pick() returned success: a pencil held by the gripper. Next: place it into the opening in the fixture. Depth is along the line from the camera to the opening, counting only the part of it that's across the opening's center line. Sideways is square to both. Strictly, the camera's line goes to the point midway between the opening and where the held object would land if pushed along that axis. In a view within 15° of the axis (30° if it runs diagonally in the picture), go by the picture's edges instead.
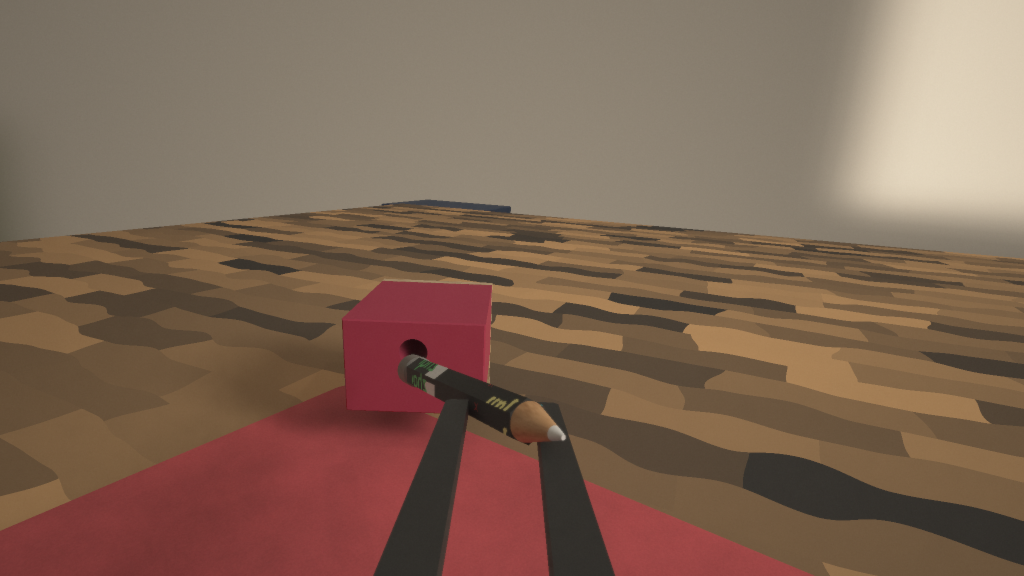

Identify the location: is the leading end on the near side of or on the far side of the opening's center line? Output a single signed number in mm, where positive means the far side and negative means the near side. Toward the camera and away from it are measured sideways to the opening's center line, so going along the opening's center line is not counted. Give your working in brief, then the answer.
Leading end at (411, 368), opening at (413, 352)
Gap along the axis ≈ 24.6 mm
Pushed straight in, it lands at (423, 342)
Its miss has a component of 13.1 px to the near side
Scale that way ≈ 2.35 px/mm
Offset = 13.1 / 2.35 = 5.6 mm
So: -5.6

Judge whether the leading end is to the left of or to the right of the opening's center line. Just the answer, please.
right

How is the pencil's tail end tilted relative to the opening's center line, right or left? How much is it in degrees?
right, 20 degrees

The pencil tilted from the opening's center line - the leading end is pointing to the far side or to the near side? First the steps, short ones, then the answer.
Leading end at (411, 368)
50 mm back along its center line: (474, 397)
If it were straight, that would be at (369, 454)
The difference has a component of 76.6 px to the near side
At about 3.6 px/mm, that's 76.6 / 3.6 = 21.3 mm
Its tail end leans asin(21.3 / 50) = 25° that way, so its leading end points to the far side
So: far side

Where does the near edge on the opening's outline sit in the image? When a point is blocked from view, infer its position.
(419, 340)

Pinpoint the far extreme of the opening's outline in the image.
(407, 364)

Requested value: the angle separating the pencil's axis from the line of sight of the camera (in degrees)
21 degrees

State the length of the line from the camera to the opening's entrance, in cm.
19.6 cm

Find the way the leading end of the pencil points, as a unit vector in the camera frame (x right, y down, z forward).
[-0.51, 0.00, 0.86]
